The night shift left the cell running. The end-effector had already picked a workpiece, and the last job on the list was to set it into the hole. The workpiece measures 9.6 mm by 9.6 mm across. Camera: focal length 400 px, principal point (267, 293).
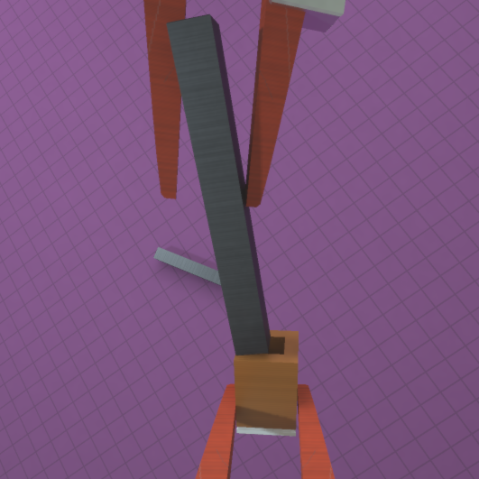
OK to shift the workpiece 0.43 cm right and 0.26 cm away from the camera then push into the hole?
Not yet. Tilt the workpiece's back end 8° right, pivoting on its tip. Then make that move, and guide it straight in.
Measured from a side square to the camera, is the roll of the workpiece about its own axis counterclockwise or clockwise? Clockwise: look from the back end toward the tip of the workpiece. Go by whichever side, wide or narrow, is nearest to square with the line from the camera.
Clockwise
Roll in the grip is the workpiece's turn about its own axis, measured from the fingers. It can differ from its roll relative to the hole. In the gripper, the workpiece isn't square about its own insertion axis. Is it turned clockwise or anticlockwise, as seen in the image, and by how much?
clockwise, 15°
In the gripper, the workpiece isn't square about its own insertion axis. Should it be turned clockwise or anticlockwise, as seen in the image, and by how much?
anticlockwise, 15°
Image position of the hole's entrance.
(268, 344)
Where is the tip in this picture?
(253, 346)
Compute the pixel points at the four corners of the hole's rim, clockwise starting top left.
(253, 335), (285, 337), (284, 354), (249, 353)
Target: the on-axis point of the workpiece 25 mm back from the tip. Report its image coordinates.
(239, 268)
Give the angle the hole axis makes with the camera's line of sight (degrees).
59
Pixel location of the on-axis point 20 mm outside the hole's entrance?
(267, 285)
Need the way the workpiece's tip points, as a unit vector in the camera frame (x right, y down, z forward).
[0.15, 0.91, 0.39]
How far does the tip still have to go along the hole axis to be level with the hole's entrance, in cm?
0.11 cm
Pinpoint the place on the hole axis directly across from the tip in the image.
(268, 341)
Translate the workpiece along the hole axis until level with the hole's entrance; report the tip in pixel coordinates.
(253, 349)
